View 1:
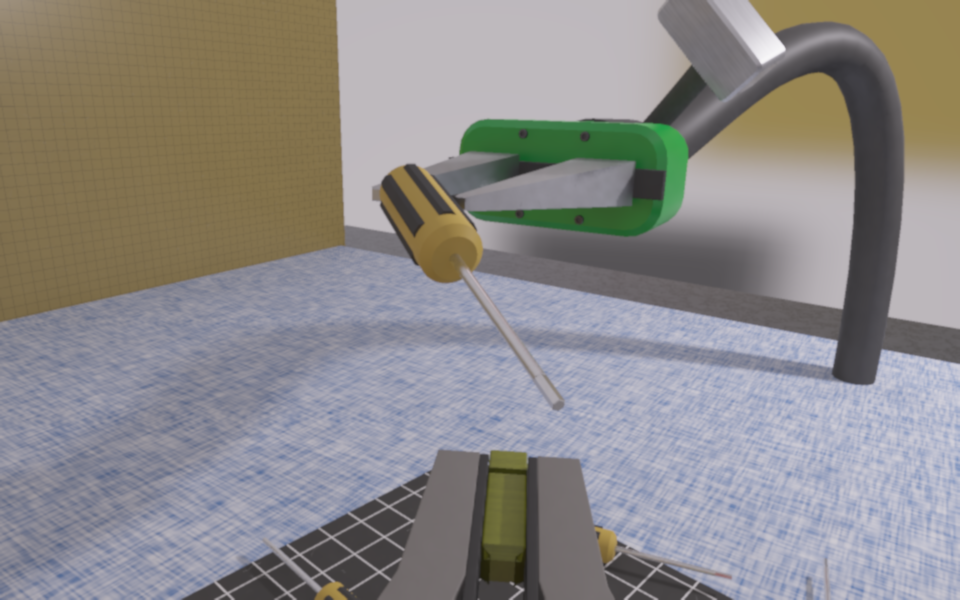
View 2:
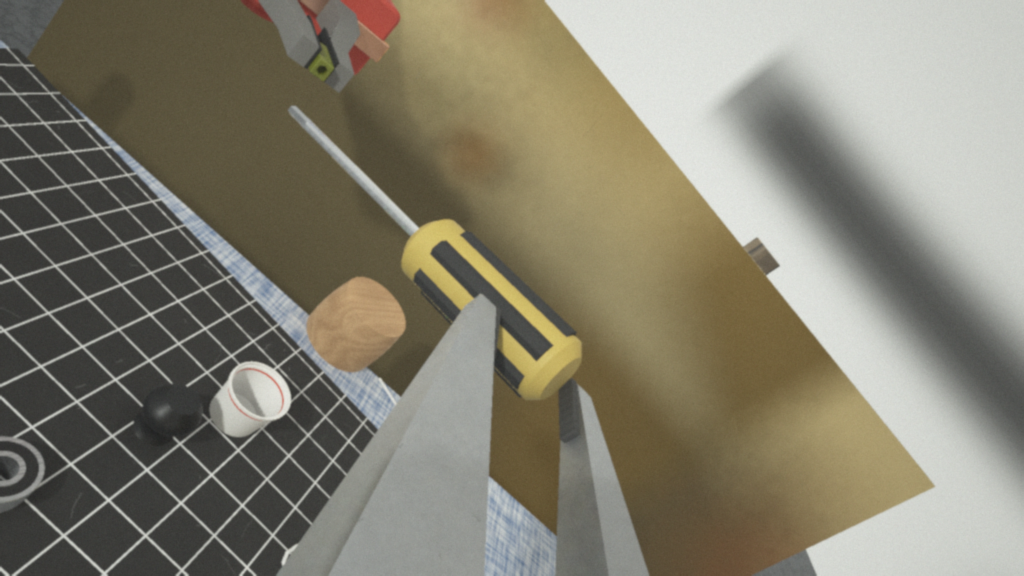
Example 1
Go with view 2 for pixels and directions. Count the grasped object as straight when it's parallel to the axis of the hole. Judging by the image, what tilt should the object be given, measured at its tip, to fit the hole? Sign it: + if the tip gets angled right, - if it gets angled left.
22°
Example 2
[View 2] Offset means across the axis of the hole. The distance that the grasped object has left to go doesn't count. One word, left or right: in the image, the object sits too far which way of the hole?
left
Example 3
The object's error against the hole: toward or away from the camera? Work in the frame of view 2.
Toward
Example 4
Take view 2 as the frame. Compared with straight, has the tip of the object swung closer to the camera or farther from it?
closer
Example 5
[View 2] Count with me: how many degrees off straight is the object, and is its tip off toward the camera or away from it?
14 degrees, toward the camera.
